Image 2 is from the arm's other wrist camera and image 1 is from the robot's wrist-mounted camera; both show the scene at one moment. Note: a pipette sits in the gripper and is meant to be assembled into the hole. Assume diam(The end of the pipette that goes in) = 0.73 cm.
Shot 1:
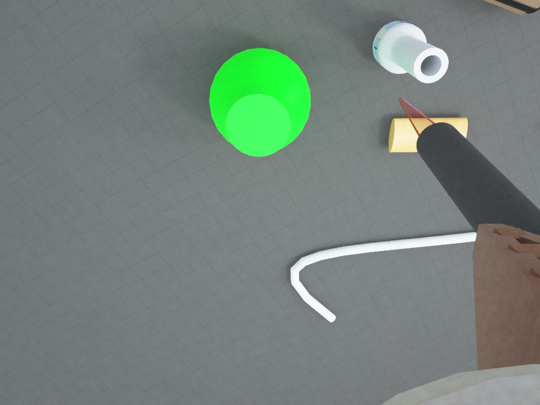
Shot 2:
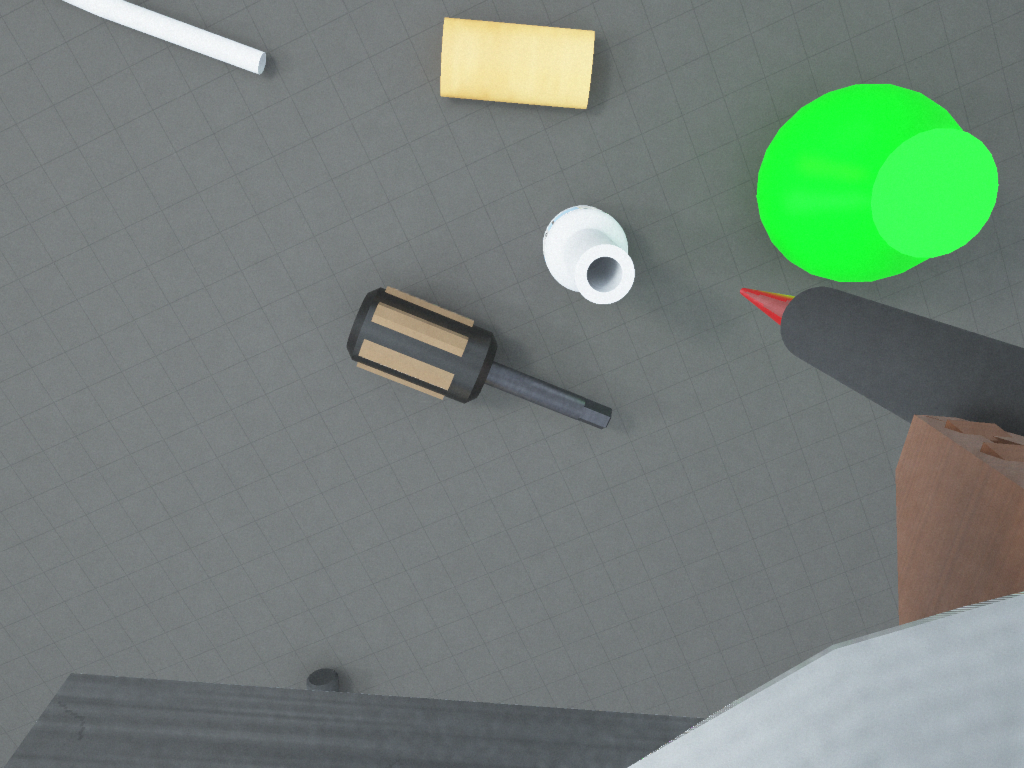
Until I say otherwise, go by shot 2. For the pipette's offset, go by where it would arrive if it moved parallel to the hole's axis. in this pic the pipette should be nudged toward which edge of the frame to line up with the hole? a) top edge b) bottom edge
b

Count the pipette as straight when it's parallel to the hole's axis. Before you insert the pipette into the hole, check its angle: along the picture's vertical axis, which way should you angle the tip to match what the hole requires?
Up

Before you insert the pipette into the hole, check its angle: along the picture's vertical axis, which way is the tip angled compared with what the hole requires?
Down

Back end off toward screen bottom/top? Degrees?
Toward screen top, 2.7°

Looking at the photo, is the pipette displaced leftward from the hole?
No
